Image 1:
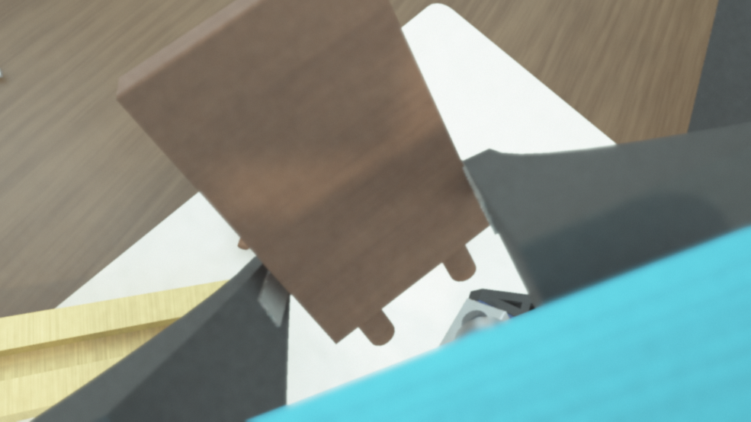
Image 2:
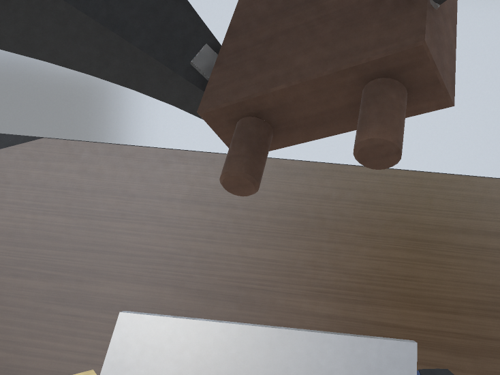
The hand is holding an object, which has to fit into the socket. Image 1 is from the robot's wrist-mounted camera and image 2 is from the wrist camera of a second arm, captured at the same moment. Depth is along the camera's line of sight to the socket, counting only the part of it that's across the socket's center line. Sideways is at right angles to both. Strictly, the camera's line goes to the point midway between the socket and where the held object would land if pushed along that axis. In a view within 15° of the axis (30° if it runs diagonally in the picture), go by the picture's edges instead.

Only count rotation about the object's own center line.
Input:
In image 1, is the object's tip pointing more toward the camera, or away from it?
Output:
away
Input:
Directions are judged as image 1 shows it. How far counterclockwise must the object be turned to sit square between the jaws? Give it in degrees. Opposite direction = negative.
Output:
-21
